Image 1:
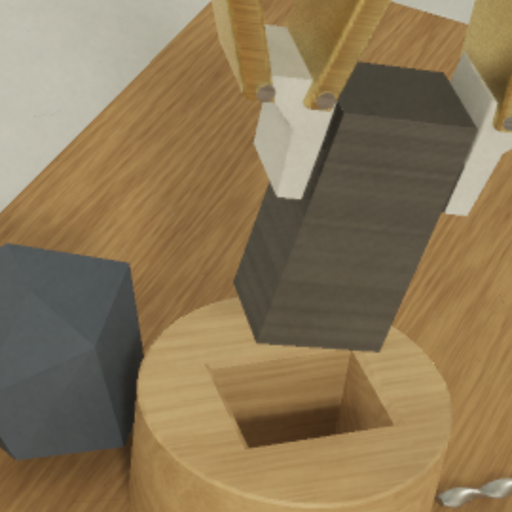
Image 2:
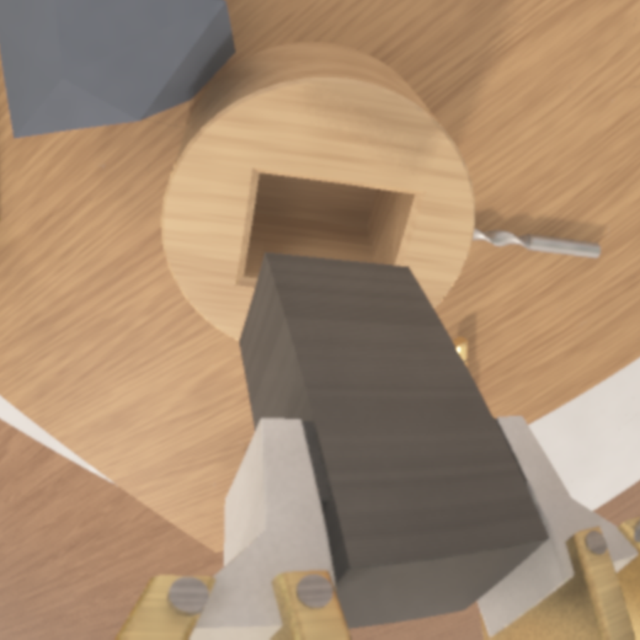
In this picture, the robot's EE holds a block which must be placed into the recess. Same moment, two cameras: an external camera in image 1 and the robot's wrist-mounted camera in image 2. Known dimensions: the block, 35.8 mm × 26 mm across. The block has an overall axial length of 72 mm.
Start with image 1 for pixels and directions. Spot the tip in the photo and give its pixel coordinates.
x=305, y=317
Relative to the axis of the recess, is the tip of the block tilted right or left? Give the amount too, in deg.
left, 10°
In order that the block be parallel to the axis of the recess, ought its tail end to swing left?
yes
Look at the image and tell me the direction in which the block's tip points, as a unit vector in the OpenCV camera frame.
[-0.24, 0.74, 0.63]
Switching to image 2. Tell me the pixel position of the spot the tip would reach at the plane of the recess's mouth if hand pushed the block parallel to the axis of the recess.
x=316, y=241
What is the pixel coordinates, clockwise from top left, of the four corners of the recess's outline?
x=259, y=175, x=416, y=197, x=385, y=299, x=242, y=280
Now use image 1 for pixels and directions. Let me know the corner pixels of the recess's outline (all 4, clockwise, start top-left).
x=211, y=364, x=352, y=343, x=395, y=420, x=249, y=443
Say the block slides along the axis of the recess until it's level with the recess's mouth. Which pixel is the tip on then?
x=292, y=395
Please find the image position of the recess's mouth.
x=302, y=391
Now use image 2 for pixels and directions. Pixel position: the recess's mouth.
x=327, y=241
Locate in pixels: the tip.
x=323, y=304
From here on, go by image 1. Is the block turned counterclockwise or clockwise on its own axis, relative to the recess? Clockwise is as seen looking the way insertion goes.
clockwise
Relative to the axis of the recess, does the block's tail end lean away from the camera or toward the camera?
away
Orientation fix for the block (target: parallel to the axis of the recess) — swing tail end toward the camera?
yes
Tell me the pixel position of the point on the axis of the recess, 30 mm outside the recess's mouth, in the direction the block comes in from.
x=316, y=310
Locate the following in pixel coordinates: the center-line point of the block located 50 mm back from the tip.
x=366, y=165
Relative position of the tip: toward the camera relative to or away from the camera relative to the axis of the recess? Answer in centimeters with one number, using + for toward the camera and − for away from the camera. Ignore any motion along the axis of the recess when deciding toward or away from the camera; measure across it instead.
+0.2
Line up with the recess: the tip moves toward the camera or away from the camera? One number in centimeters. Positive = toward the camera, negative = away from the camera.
-0.2
